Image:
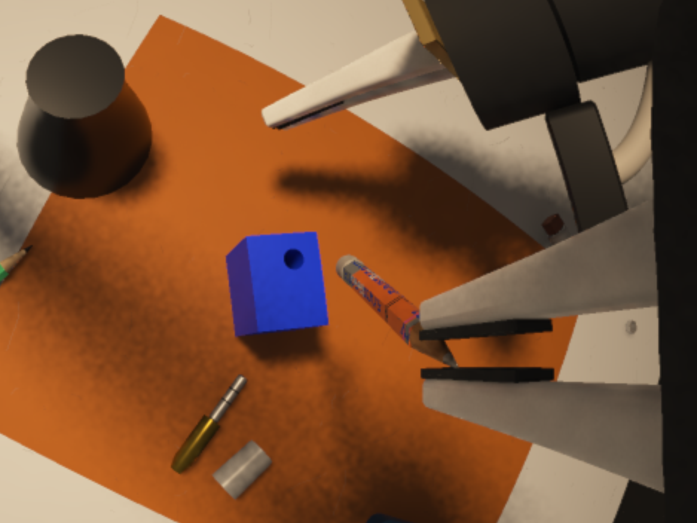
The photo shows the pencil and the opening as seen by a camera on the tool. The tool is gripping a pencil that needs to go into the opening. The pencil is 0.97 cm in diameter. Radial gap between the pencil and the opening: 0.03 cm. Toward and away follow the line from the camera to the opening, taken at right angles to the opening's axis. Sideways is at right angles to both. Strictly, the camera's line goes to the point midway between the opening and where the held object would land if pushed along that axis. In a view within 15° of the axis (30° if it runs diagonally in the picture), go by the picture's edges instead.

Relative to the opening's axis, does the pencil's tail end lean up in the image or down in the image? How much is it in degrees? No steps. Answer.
down, 17°
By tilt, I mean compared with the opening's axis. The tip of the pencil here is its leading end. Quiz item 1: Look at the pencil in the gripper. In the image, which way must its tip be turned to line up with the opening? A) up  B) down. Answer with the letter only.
B
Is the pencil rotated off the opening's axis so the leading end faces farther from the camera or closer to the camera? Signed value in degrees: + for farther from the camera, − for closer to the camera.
16
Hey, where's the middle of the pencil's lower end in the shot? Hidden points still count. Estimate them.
(347, 267)
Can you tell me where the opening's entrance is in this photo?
(293, 259)
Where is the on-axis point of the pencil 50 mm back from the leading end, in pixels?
(391, 305)
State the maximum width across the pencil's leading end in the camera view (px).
20 px
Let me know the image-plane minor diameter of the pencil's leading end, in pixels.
19 px
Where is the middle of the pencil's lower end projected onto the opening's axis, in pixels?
(343, 230)
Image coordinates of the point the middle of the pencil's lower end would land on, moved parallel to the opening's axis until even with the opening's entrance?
(296, 287)
